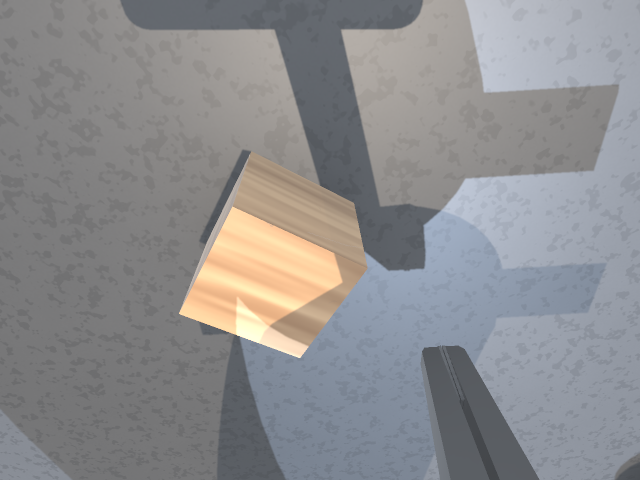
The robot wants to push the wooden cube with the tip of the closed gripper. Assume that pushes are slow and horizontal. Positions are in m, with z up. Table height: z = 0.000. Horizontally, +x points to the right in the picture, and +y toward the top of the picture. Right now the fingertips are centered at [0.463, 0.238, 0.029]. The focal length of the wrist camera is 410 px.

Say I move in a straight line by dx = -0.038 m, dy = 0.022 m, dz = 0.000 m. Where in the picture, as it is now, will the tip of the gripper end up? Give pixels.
[305, 294]

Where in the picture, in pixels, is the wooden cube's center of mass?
[275, 252]

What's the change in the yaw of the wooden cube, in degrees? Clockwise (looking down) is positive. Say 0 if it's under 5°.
0

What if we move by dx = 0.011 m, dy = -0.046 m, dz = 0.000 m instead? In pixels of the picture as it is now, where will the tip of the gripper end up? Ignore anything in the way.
[452, 444]

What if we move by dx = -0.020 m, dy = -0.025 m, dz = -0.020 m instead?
[358, 359]

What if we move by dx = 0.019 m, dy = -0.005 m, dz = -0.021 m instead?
[478, 313]

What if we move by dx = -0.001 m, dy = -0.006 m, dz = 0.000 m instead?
[435, 365]

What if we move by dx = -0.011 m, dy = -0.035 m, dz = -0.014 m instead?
[383, 391]
